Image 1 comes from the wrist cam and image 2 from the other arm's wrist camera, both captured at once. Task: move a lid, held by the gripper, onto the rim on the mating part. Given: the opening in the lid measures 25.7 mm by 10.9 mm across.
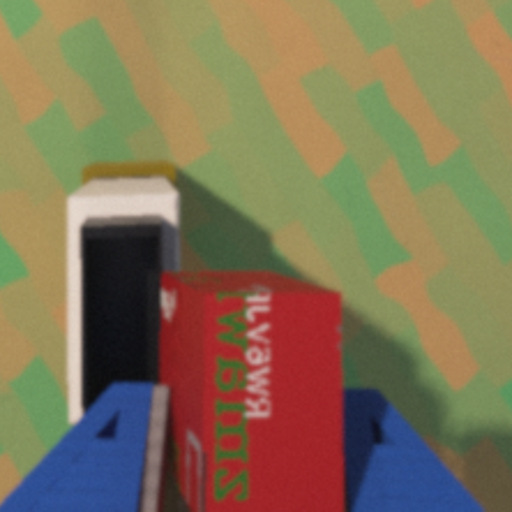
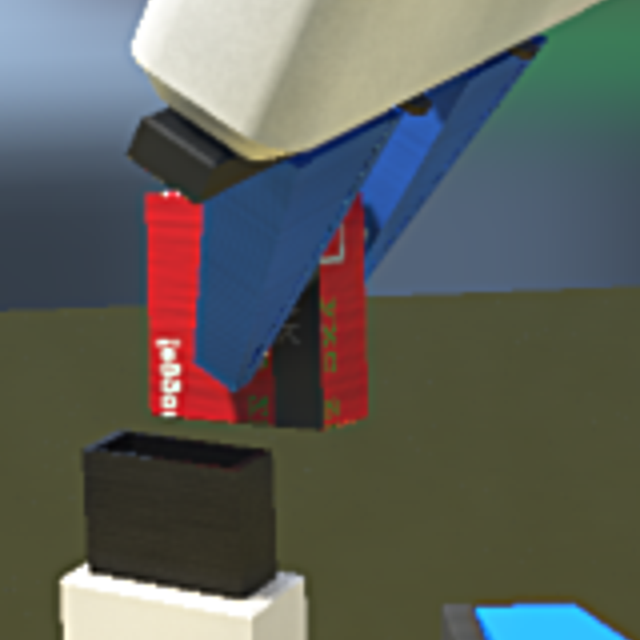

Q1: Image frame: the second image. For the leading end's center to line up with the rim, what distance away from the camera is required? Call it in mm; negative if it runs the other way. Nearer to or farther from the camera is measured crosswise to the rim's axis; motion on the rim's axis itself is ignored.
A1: -6
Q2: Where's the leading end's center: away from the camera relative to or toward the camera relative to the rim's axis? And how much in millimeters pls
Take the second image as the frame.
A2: Away, 6 mm
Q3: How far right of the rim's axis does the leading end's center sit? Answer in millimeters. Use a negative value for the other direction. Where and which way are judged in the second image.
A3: 12
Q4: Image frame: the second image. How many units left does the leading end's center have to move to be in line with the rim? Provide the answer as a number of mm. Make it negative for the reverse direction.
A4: 12
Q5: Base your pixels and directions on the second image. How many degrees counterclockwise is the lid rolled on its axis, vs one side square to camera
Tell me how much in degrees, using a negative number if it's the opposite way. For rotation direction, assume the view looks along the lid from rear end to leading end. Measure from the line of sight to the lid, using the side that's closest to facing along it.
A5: -30.6
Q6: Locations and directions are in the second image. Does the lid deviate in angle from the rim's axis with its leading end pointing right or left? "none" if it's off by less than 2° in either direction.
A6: none
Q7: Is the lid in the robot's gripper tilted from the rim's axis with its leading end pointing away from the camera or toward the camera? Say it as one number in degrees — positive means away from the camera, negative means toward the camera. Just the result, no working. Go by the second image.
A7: -6.6
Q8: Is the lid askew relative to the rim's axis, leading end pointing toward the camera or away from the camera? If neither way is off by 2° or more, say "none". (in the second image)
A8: Toward
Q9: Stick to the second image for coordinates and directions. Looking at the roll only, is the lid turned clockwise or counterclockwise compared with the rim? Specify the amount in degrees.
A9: Clockwise, 2.6°
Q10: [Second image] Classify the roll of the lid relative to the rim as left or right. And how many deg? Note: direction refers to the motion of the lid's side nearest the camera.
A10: Left, 2.6°
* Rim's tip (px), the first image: [122, 328]
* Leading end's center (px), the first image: [214, 391]
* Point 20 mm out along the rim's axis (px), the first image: [119, 359]
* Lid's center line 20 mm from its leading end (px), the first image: [247, 424]
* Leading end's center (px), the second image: [258, 416]
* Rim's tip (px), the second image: [176, 449]
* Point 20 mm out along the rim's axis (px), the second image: [170, 310]
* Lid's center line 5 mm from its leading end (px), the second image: [258, 381]
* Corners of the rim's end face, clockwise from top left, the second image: [81, 448], [119, 429], [272, 450], [237, 471]
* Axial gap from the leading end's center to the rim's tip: 3 mm
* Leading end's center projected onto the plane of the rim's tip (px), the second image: [259, 434]
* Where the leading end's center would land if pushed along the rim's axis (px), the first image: [212, 387]
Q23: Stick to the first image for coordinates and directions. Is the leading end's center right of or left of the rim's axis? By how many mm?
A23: Right, 11 mm
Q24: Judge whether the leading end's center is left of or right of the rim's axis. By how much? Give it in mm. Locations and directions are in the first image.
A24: Right, 11 mm
